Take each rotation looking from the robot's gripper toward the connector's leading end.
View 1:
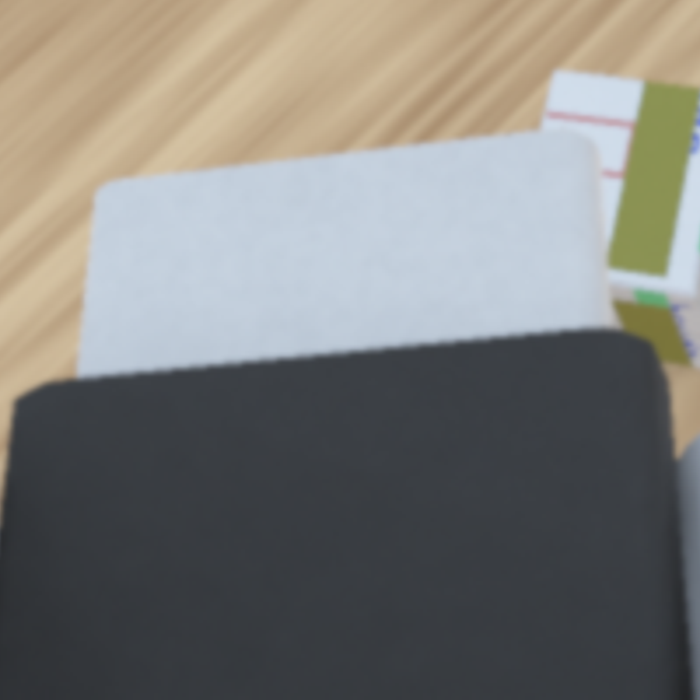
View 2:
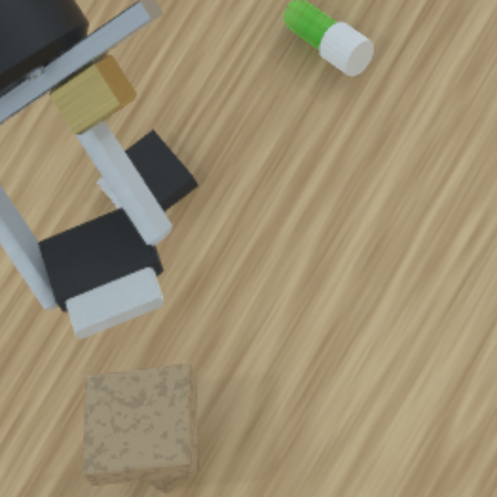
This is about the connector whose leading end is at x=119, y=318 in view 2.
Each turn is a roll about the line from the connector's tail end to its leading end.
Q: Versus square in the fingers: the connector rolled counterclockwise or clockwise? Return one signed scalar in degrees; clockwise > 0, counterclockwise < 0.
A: -16
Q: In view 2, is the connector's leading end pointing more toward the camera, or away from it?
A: toward
